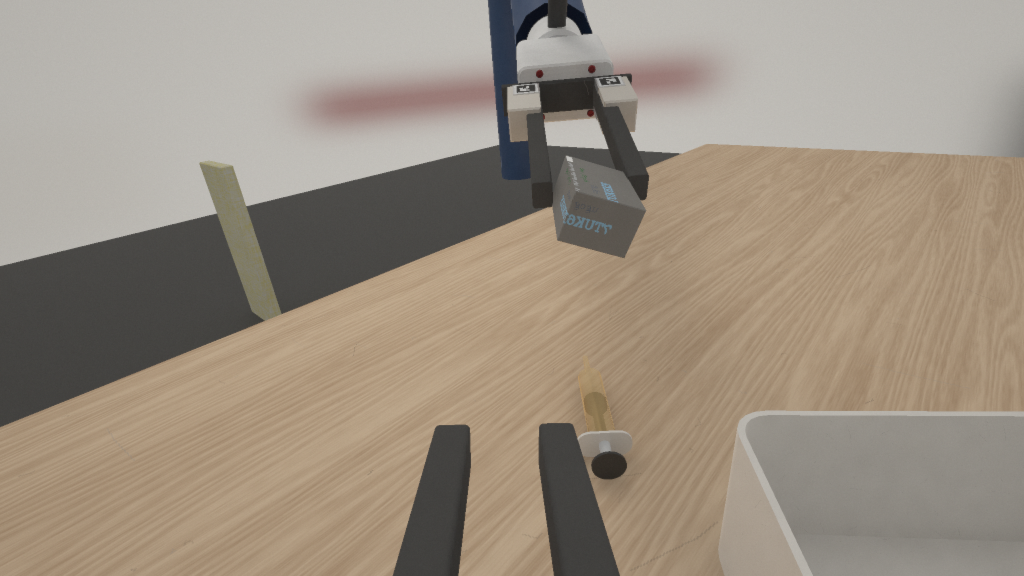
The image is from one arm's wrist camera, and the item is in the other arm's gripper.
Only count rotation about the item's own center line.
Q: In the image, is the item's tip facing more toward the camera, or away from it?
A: Toward
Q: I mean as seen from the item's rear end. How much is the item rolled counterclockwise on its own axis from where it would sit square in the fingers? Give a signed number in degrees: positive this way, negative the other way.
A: 21
